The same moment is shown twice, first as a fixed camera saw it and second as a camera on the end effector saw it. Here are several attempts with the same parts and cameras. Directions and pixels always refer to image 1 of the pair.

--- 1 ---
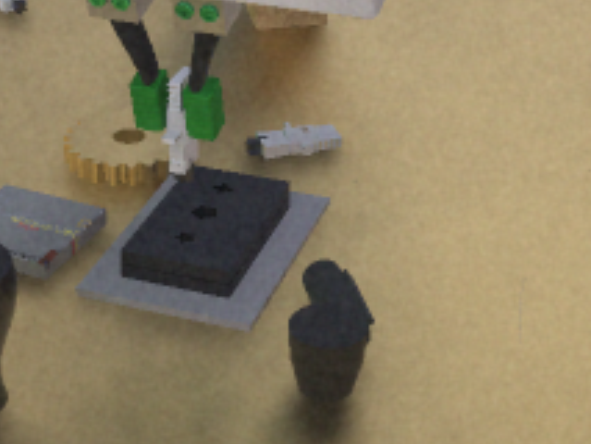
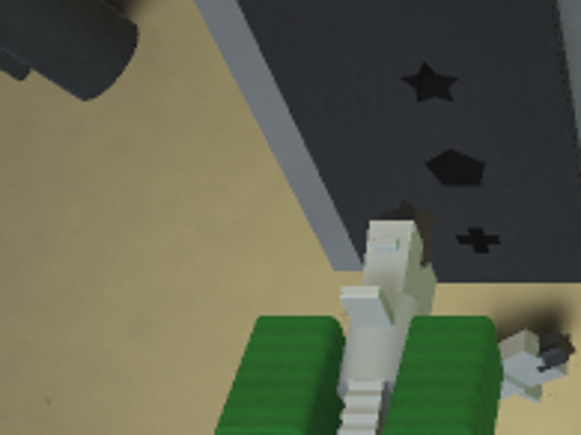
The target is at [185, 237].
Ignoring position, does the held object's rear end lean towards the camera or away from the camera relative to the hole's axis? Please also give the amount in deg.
0°
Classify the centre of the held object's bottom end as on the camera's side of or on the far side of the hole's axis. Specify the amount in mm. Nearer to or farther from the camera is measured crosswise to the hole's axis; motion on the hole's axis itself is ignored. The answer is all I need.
0.0 mm
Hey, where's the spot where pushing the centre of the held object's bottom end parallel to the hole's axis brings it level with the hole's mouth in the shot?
[185, 237]

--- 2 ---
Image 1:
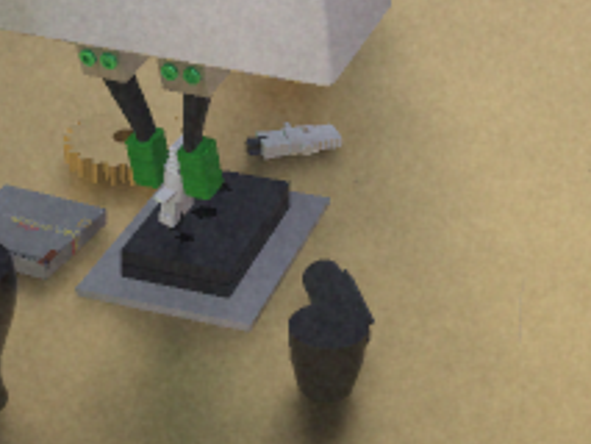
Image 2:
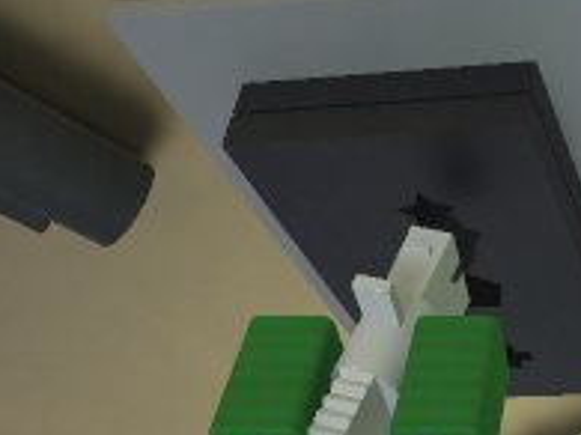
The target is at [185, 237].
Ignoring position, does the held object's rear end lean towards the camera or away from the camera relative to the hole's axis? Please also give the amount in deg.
Towards, 11°
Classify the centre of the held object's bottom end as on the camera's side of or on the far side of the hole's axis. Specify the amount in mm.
Far side, 2.0 mm
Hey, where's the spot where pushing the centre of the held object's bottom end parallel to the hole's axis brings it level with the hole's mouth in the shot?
[174, 234]

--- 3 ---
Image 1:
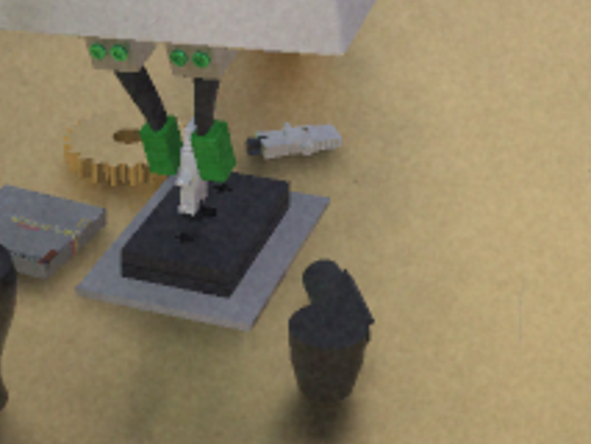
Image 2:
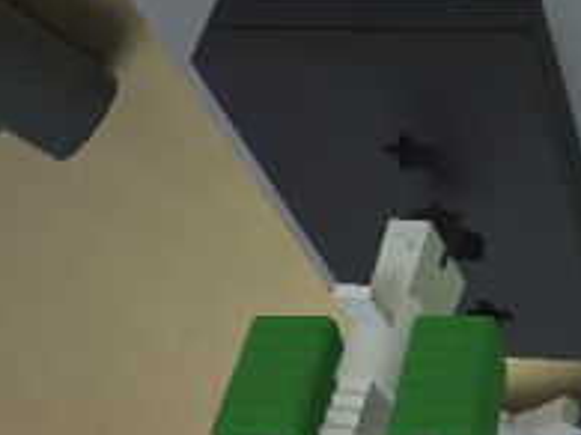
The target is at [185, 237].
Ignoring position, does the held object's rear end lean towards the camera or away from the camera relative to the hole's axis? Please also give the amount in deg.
Towards, 1°
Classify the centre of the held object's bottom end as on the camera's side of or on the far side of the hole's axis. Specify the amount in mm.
Far side, 9.6 mm
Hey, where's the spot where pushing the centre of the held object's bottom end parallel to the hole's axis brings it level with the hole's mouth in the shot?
[192, 223]
